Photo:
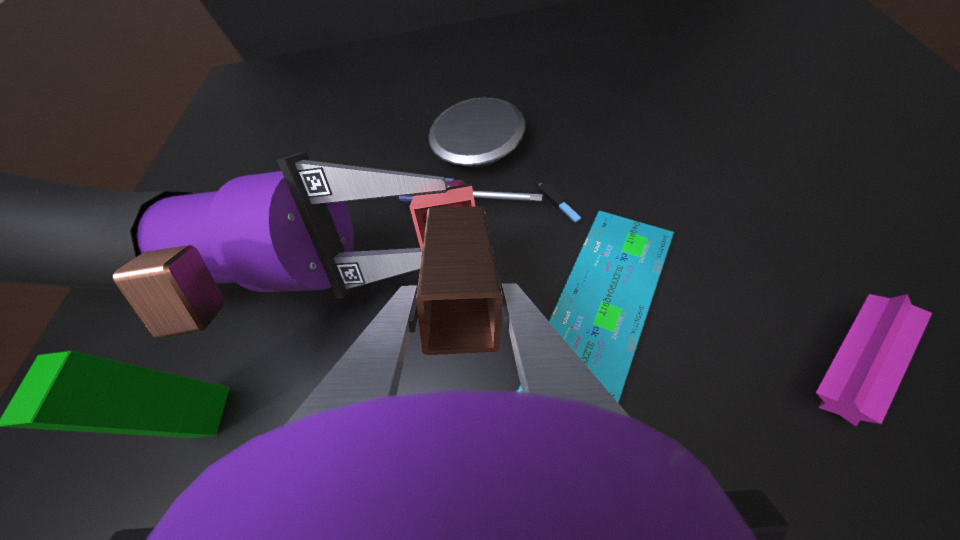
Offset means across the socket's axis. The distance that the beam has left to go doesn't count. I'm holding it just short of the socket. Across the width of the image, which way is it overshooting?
To the right.

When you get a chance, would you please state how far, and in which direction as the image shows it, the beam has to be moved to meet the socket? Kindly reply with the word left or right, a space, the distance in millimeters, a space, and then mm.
left 4.9 mm

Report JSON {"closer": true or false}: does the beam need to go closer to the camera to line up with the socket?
{"closer": false}

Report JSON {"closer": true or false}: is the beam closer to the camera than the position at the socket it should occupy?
{"closer": true}

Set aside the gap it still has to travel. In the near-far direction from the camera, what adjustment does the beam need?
Move it farther from the camera.

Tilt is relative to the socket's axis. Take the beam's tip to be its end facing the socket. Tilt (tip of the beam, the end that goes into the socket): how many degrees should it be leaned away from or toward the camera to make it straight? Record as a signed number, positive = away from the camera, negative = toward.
6°

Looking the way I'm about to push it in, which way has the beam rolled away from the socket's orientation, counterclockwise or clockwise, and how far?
Clockwise, 9°.
